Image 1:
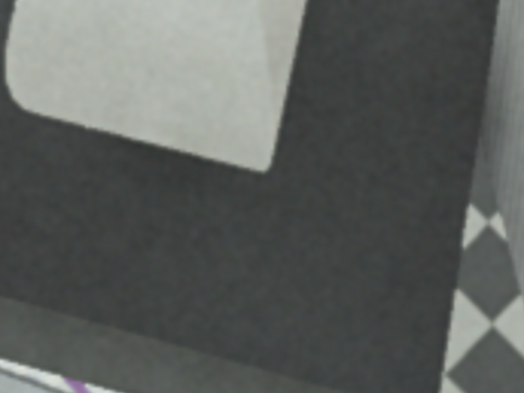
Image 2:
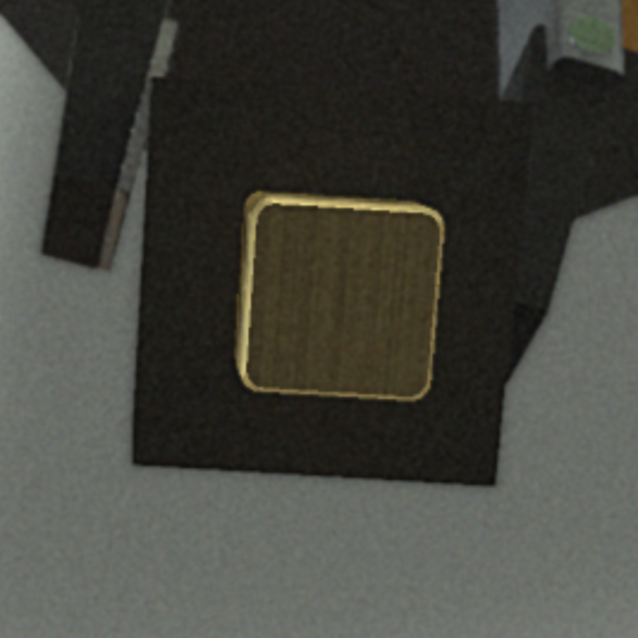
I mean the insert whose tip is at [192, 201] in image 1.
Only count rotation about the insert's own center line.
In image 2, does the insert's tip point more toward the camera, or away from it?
toward

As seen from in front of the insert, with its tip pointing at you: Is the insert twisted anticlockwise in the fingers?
yes

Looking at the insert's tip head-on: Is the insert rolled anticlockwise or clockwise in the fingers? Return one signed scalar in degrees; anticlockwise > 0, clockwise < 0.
11.5

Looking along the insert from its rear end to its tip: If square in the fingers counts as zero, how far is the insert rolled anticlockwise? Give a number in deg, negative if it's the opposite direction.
-11.5

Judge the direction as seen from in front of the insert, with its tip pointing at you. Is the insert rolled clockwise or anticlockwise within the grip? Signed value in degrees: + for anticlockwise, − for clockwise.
11.5
